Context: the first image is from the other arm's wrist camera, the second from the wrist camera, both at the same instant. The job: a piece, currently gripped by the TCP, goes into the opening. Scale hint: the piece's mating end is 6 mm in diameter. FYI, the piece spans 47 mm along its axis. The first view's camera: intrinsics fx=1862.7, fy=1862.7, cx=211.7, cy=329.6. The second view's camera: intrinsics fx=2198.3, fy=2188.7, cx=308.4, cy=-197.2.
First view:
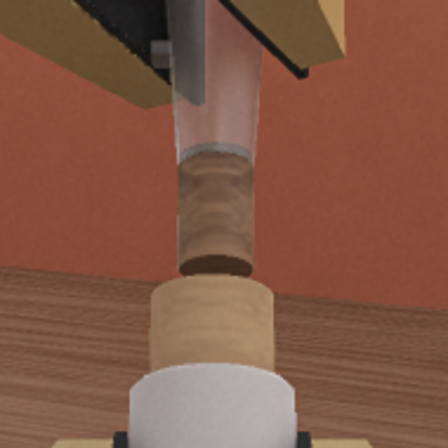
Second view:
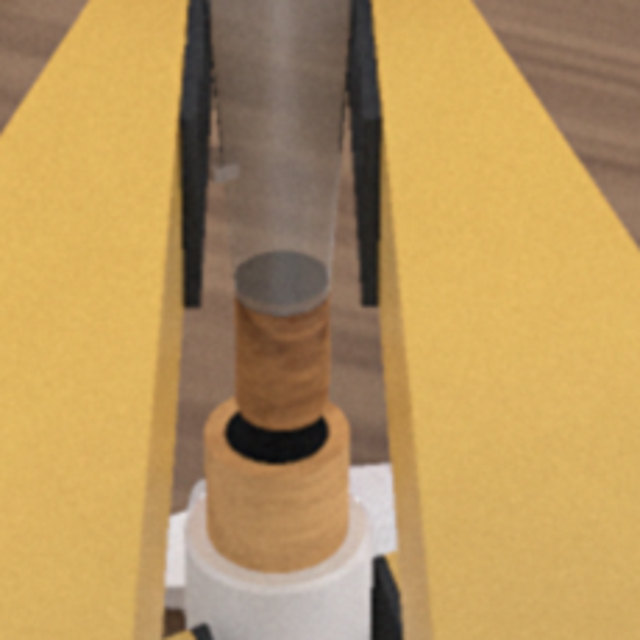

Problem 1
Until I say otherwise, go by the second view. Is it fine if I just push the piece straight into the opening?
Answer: Yes. It's lined up and straight, so guide it straight in.

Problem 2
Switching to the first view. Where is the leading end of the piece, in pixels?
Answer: (216, 269)

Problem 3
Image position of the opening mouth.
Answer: (212, 298)

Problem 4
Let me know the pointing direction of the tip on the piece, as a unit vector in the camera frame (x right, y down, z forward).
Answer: [0.00, 0.93, -0.37]

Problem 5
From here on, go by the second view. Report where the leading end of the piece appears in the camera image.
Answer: (282, 401)

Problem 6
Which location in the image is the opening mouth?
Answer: (276, 431)

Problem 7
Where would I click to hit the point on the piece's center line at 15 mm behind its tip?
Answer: (281, 201)

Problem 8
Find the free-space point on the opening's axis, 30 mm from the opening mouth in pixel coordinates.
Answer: (274, 18)

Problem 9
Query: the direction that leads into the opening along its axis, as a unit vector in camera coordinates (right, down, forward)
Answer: [0.00, 0.93, 0.36]

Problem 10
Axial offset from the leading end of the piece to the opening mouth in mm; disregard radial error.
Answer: 2.3 mm

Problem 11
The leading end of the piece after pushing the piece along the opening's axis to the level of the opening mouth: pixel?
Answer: (282, 431)

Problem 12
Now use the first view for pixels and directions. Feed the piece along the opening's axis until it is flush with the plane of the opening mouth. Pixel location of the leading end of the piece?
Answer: (216, 297)
